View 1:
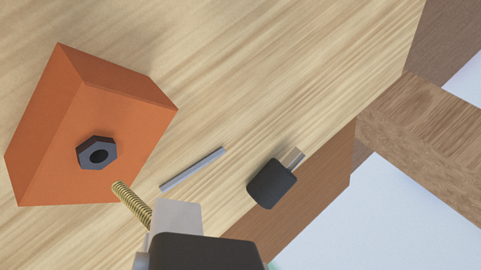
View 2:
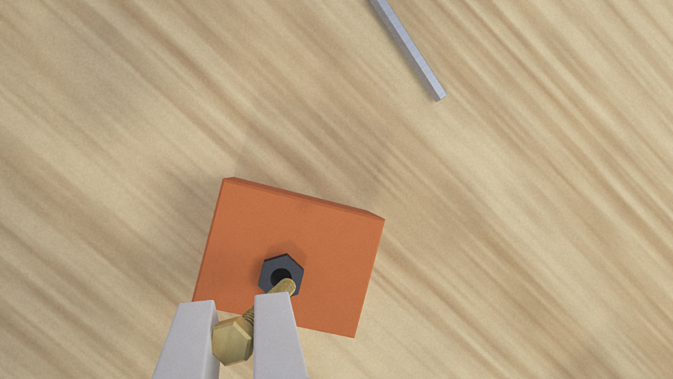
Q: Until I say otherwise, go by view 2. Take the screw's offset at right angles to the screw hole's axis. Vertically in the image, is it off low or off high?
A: High
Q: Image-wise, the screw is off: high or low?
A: High
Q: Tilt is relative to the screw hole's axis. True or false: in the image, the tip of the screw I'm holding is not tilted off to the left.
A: True
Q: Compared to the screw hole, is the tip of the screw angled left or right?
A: Right.
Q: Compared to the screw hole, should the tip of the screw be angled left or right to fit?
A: Left.
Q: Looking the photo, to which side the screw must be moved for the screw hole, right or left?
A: Left
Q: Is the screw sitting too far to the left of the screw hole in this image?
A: No
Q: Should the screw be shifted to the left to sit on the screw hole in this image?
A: Yes
